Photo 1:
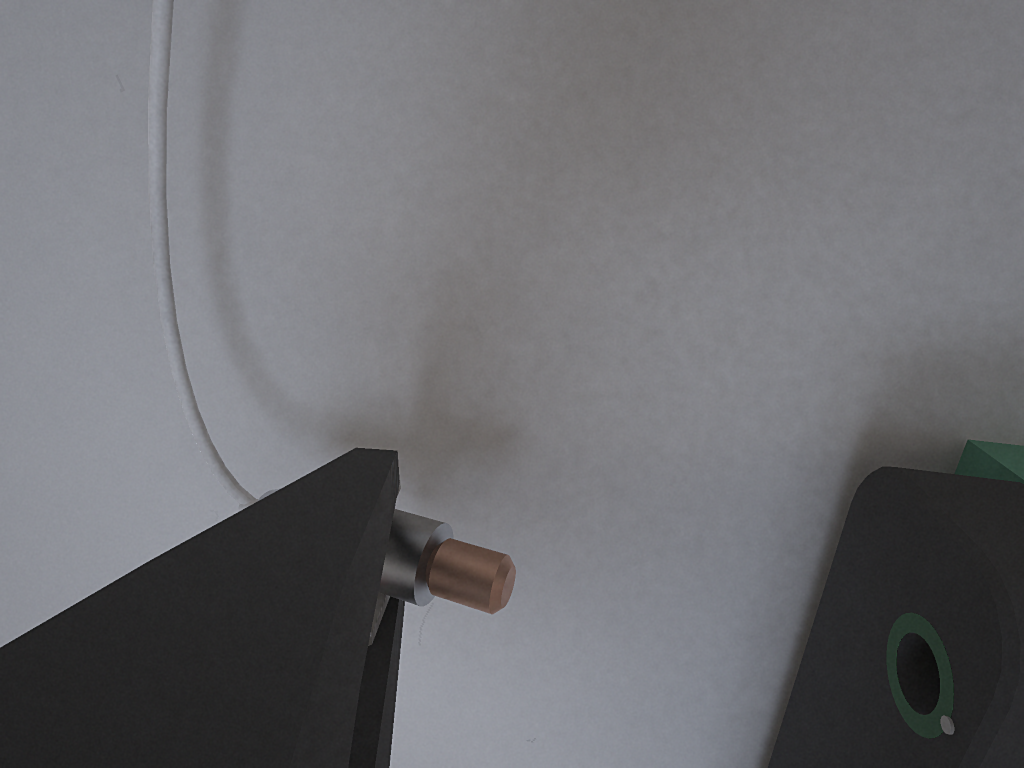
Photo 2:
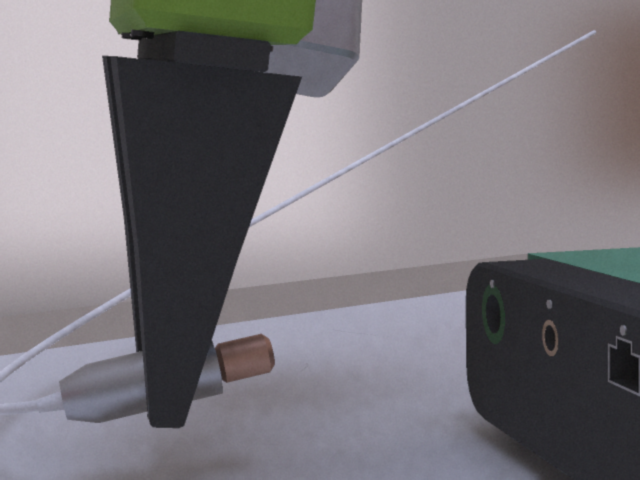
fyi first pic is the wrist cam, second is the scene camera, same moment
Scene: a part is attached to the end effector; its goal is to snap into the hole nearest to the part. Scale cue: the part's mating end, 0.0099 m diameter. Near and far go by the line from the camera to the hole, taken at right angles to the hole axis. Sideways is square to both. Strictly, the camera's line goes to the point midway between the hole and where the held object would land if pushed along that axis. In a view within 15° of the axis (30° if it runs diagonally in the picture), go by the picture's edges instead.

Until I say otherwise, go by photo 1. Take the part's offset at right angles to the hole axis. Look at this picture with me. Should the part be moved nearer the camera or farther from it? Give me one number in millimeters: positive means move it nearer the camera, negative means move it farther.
+5.4 mm
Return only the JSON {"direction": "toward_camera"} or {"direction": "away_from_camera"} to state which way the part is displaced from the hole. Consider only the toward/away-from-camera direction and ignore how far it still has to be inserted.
{"direction": "away_from_camera"}
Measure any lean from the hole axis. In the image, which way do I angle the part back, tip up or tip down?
Tip up
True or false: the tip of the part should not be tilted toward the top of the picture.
False
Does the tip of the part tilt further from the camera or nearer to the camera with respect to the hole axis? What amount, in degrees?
Nearer, 7 degrees
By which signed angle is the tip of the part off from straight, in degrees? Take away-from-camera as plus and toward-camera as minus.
-7°
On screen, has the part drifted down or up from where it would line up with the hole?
Up
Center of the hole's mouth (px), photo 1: (917, 672)
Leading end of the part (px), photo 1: (508, 586)
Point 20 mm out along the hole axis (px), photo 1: (766, 645)
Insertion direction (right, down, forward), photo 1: [0.98, 0.11, -0.16]
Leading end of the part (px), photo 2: (271, 351)
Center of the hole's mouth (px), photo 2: (493, 314)
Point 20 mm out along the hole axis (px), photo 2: (420, 318)
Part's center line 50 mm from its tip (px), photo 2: (68, 399)
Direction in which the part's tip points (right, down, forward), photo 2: [0.96, -0.21, 0.20]
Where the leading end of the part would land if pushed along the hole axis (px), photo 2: (496, 335)
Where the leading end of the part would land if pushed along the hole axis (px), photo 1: (894, 654)
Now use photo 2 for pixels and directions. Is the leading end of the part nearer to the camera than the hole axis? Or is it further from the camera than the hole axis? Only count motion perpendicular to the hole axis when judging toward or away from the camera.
Nearer
